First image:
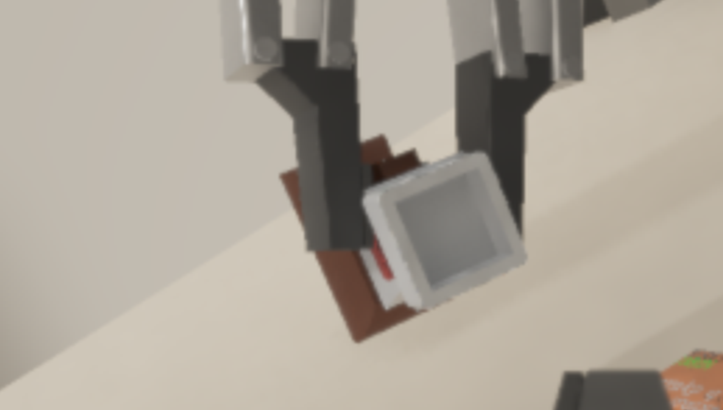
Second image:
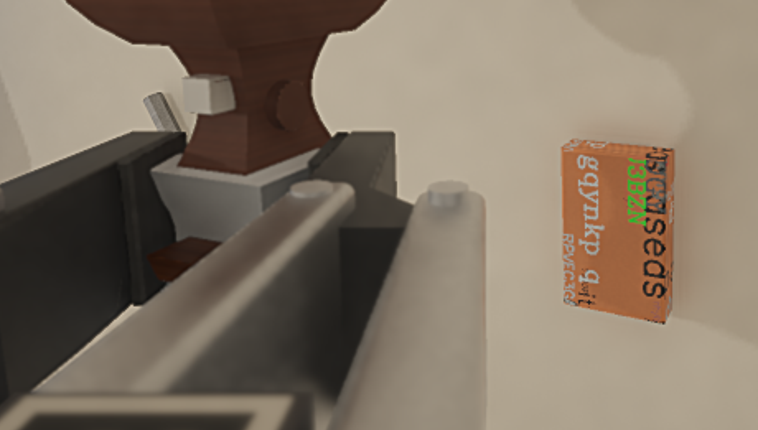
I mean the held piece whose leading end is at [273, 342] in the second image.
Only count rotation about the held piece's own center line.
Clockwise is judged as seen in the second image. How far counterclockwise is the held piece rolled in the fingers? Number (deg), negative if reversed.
-21.9
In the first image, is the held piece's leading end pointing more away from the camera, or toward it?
Toward
